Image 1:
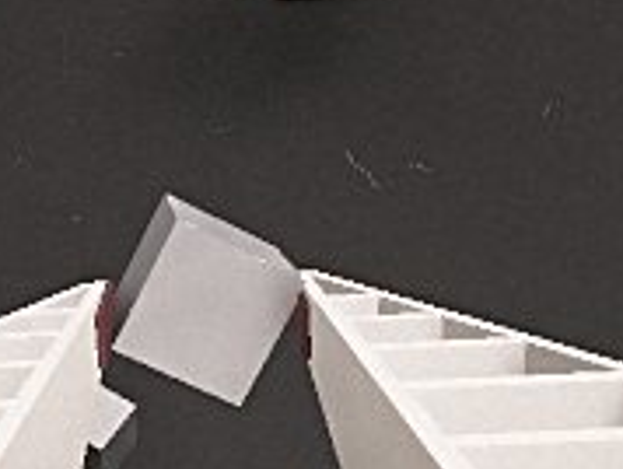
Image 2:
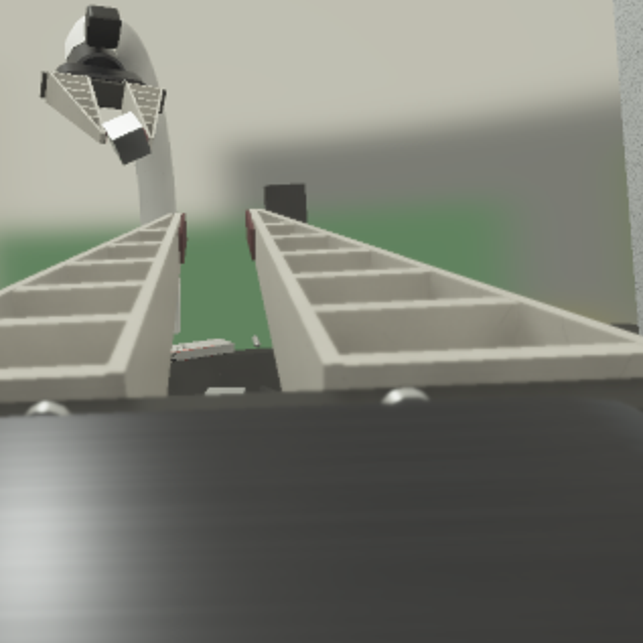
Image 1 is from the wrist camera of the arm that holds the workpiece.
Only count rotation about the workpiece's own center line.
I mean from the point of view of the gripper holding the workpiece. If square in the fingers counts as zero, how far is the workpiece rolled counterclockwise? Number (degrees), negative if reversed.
-30

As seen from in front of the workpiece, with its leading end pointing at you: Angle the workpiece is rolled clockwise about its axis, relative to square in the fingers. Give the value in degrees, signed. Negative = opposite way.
-30
